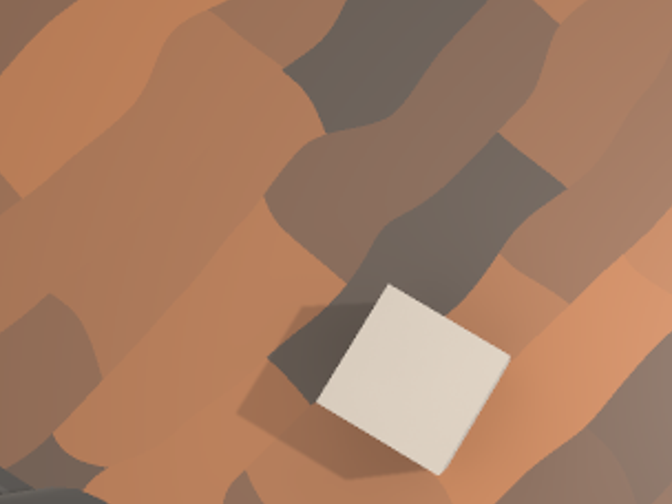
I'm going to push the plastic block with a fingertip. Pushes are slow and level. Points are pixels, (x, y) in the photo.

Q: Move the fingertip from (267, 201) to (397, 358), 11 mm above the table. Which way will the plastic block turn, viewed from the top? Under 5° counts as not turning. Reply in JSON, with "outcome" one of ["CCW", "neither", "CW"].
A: {"outcome": "neither"}
